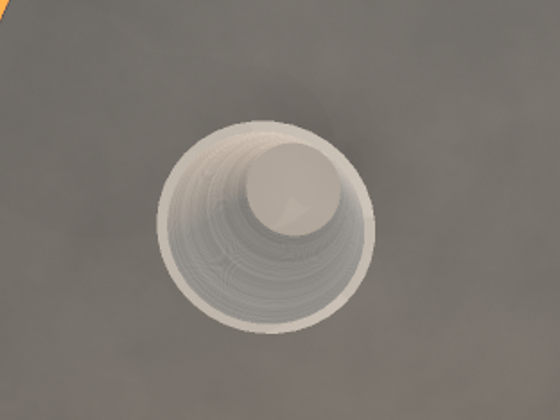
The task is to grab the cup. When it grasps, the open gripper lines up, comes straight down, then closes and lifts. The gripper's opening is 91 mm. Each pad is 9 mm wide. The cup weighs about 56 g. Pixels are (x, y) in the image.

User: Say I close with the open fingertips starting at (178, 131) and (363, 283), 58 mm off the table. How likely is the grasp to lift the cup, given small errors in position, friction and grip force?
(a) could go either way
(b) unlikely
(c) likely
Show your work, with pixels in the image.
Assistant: Way in: clear.
The fingers overlap it by 23 mm from their tips.
Width at the pads: 74 mm
Once gripped, the pads press on it head-on.
Weight: about 56 g
Center of mass: (283, 204), 2 mm horizontally from the middle of where it's gripped
The pads can hold that.
Answer: c
